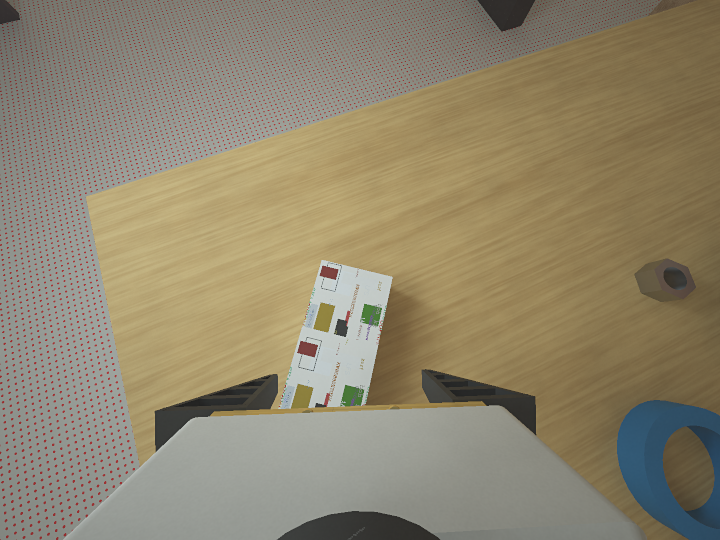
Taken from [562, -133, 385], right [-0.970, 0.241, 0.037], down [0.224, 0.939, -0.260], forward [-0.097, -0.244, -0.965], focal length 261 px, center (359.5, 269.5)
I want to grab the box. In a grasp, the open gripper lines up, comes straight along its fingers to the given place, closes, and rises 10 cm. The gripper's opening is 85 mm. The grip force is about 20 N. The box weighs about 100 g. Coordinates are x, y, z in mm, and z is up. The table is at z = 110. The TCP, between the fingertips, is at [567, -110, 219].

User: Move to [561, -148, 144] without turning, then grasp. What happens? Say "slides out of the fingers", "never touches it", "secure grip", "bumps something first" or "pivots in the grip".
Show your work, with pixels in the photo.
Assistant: Open fingertips: [299, 323] and [393, 321]
Their height above the table: 34 mm
Way in: clear.
The fingers overlap it by 6 mm from their tips.
Width at the pads: 74 mm
Once gripped, the pads press on it about 15° from head-on.
Weight: about 100 g
Center of mass: [337, 349]
The pads can hold that.
Answer: secure grip

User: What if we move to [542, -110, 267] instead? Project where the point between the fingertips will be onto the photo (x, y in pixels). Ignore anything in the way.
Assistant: [408, 382]

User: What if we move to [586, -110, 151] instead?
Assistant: [328, 374]
